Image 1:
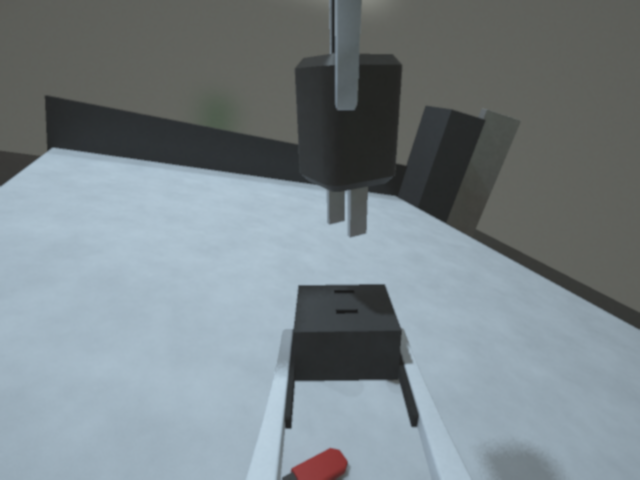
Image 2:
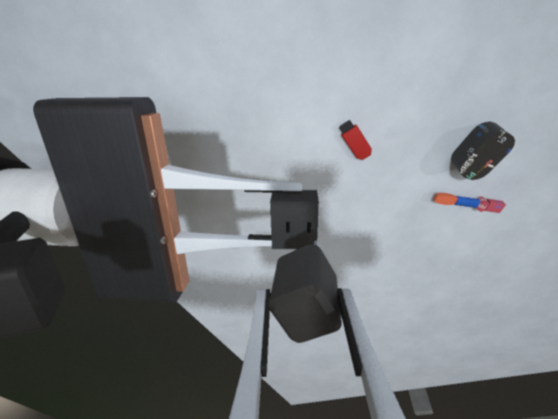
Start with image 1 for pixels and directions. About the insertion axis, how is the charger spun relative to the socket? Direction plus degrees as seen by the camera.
CCW 29°
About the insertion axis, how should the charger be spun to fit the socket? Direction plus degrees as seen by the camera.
CW 29°
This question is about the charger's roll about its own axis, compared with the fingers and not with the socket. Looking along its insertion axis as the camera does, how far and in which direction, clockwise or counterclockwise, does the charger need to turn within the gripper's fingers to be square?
It needs to turn 29° clockwise in the fingers.
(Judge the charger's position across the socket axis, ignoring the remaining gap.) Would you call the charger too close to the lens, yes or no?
No
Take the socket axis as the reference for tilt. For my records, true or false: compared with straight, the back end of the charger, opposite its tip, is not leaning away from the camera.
True
